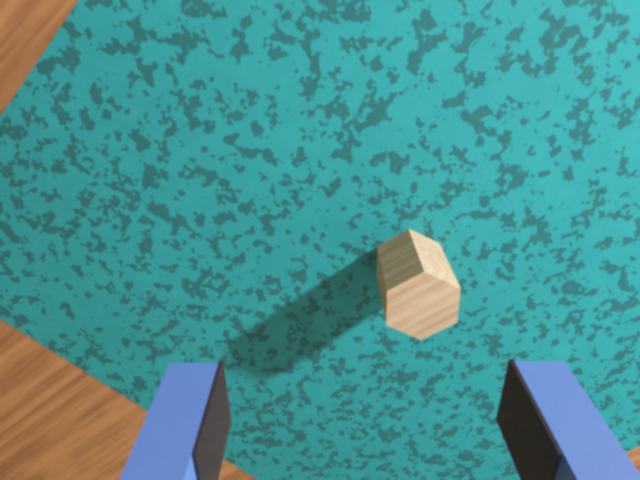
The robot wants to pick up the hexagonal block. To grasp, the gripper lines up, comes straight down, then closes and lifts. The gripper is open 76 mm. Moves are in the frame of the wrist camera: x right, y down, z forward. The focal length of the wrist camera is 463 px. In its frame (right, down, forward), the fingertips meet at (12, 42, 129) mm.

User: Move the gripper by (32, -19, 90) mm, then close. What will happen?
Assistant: It's held firmly, and lifts cleanly.
